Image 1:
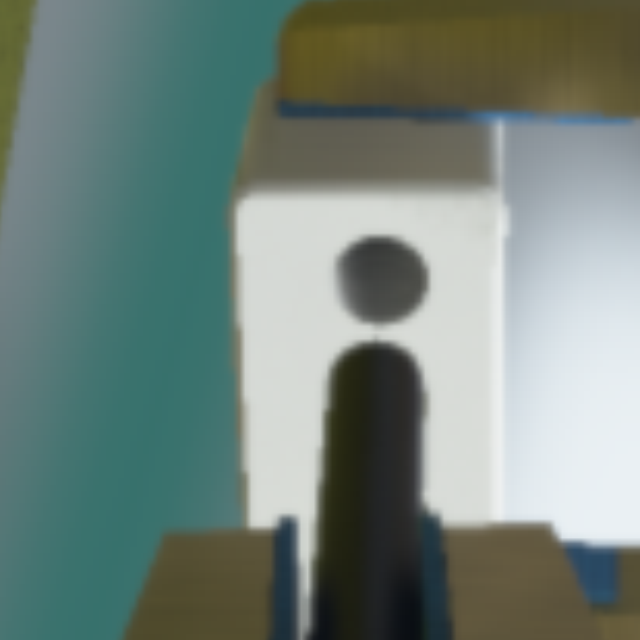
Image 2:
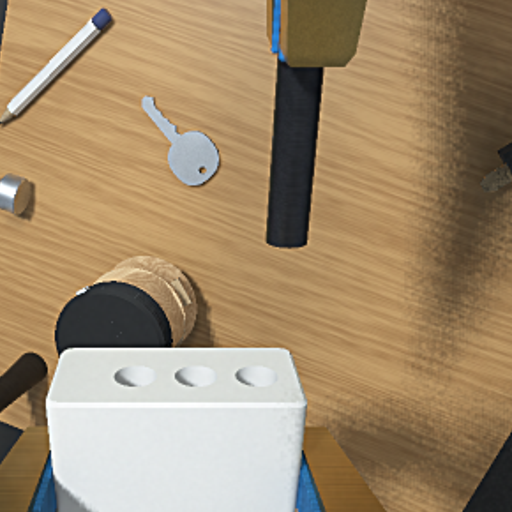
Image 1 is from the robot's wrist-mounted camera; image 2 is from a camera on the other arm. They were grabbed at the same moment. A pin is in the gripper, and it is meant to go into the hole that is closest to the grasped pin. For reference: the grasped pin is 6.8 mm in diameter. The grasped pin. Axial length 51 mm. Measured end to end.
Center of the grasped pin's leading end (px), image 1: [375, 383]
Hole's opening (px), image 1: [380, 280]
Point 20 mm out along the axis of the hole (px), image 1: [370, 391]
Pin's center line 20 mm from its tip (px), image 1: [369, 526]
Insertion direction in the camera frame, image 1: [0.02, -0.43, 0.90]
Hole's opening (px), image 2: [256, 376]
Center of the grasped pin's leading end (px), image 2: [286, 241]
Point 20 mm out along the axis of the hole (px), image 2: [263, 272]
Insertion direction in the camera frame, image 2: [0.00, 0.88, 0.48]
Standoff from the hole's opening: 25.5 mm
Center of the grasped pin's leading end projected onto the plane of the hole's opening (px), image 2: [275, 377]
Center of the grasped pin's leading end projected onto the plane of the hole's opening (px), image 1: [387, 241]

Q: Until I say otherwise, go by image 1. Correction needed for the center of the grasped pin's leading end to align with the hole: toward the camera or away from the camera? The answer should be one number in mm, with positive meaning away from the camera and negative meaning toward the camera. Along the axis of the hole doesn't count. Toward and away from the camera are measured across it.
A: +3.4

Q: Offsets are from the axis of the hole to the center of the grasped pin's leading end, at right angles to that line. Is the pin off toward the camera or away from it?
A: toward

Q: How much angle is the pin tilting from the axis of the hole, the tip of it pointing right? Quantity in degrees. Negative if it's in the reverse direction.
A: -1.0
